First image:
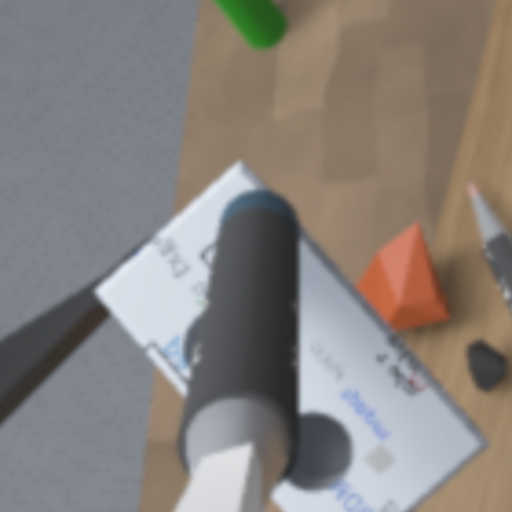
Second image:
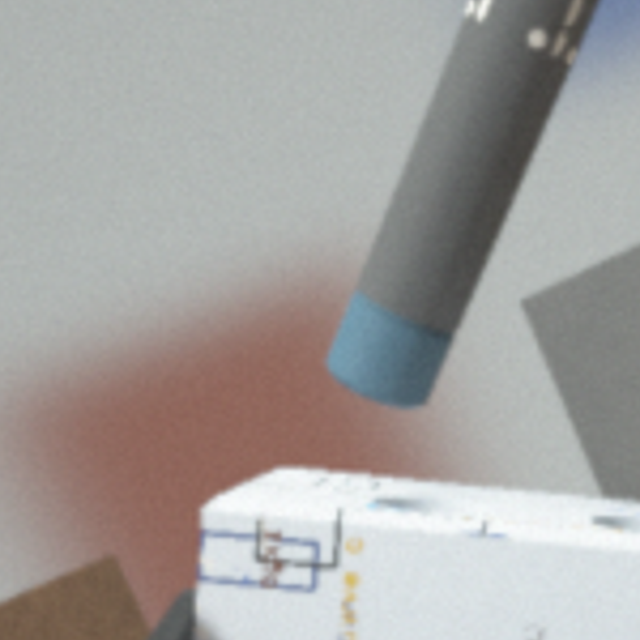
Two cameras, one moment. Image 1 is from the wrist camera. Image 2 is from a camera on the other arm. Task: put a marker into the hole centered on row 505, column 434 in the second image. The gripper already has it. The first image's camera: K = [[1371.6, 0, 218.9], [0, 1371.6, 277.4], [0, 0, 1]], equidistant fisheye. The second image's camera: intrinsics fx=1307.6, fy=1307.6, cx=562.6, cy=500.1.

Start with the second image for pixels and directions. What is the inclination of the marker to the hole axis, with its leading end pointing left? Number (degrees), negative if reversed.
17
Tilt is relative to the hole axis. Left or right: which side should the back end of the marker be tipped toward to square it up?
Left
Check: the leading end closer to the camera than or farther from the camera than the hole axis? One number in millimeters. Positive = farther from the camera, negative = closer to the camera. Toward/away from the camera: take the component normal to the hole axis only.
20
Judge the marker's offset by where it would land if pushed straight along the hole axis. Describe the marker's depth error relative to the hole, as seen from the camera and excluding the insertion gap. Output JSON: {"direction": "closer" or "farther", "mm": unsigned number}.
{"direction": "farther", "mm": 20}
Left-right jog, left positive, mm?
-8 mm
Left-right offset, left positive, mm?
8 mm
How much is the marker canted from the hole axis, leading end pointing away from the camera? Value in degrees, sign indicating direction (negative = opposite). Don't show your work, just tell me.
13
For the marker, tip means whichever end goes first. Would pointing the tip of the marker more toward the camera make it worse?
No
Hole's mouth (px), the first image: (222, 347)
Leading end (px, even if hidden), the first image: (259, 226)
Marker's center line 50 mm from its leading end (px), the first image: (248, 339)
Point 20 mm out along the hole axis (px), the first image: (205, 350)
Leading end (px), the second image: (374, 388)
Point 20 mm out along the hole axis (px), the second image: (451, 322)
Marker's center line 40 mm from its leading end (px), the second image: (503, 77)
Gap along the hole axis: 11 mm
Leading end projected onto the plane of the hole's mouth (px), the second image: (366, 479)
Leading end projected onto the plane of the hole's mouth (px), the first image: (267, 230)
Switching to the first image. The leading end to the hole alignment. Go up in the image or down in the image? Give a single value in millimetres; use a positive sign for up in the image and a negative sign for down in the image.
-20
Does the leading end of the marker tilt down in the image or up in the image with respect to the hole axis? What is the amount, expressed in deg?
Up, 21 degrees
